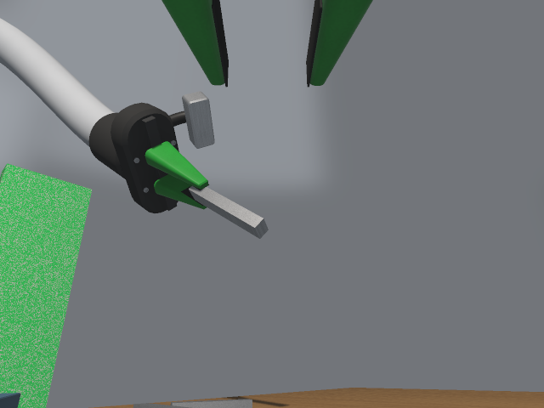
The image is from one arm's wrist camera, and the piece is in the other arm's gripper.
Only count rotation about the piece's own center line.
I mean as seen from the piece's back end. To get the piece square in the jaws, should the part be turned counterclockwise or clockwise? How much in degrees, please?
15° counterclockwise
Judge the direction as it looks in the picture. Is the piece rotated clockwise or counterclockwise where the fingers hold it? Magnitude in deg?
15° counterclockwise
